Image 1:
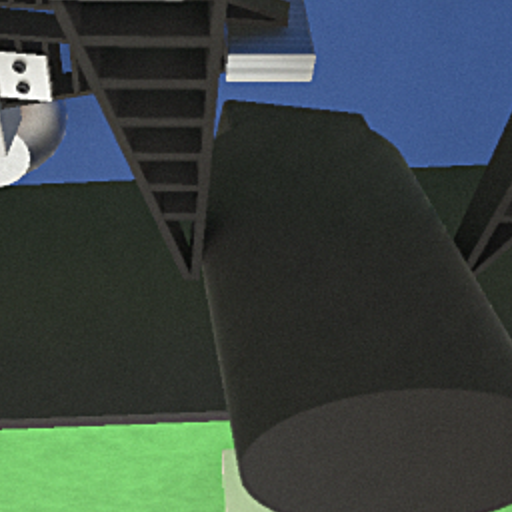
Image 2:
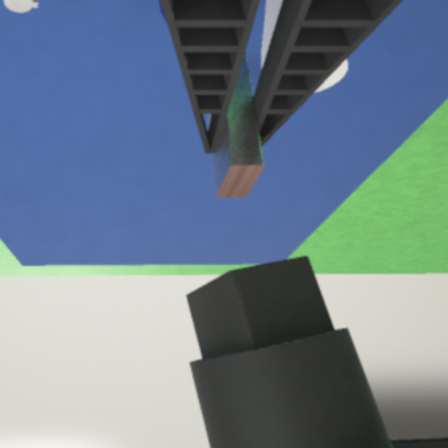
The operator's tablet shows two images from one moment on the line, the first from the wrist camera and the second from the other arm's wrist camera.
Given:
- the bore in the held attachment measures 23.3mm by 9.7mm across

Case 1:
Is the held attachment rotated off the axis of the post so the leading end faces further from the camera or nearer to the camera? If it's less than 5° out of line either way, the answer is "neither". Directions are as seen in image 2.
Nearer
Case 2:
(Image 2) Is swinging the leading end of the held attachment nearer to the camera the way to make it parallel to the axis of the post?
No
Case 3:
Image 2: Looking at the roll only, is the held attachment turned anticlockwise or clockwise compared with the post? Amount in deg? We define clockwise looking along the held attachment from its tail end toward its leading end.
Clockwise, 10°
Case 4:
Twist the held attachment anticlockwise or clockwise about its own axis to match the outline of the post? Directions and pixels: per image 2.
Anticlockwise
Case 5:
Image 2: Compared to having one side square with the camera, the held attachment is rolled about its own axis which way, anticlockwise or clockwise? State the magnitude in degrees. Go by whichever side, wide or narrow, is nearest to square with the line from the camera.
Clockwise, 25°
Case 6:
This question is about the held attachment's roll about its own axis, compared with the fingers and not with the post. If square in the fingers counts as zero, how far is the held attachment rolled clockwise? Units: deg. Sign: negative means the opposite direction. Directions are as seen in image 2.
8
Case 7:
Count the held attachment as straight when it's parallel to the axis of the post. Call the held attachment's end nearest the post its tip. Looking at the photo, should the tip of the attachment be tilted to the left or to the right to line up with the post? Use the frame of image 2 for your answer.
To the right.
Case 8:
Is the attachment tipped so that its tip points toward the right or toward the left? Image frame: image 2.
Its tip points toward the left.
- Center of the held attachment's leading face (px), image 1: x=284, y=143
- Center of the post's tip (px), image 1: x=270, y=68
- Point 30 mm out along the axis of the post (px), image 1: x=282, y=148
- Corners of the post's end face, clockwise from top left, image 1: x=228, y=54, x=316, y=54, x=311, y=81, x=225, y=81
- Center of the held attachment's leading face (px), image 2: x=241, y=276
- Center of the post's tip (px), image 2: x=238, y=182
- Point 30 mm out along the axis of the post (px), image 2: x=253, y=292
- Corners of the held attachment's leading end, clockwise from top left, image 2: x=184, y=295, x=229, y=270, x=310, y=254, x=250, y=282
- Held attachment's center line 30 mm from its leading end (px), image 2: x=280, y=406
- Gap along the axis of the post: 26 mm
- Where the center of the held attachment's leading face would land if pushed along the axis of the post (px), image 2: x=230, y=184
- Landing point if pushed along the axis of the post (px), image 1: x=274, y=75
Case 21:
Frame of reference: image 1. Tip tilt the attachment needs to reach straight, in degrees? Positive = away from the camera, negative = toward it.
-11°
